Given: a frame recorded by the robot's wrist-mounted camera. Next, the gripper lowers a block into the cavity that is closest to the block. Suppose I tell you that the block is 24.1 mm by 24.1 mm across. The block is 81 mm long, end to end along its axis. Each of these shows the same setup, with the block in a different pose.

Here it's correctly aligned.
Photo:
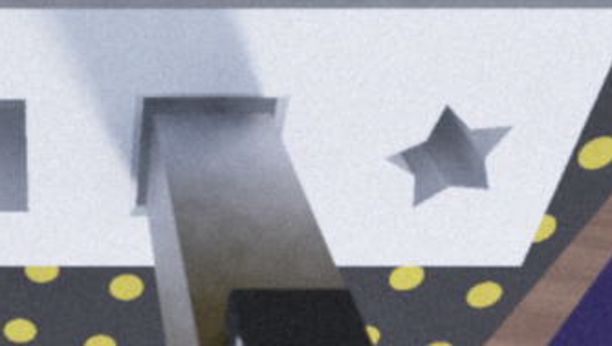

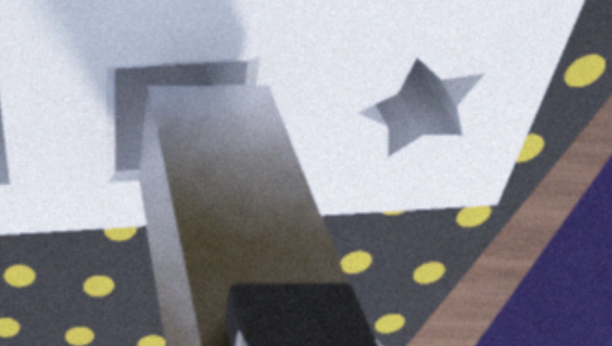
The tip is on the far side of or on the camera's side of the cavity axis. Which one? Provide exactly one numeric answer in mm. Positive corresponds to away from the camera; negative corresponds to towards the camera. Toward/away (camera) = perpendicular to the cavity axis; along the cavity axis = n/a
-2.1
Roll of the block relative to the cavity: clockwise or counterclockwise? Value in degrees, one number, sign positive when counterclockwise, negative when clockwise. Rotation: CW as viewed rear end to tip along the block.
-3
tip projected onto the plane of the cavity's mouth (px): (194, 111)
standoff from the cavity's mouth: 8.0 mm

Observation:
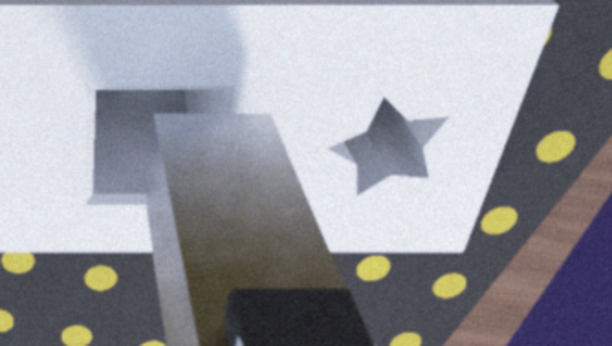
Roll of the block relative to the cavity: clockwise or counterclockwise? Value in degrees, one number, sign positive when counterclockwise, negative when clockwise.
0
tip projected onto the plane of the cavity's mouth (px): (199, 138)
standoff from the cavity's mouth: 9.9 mm
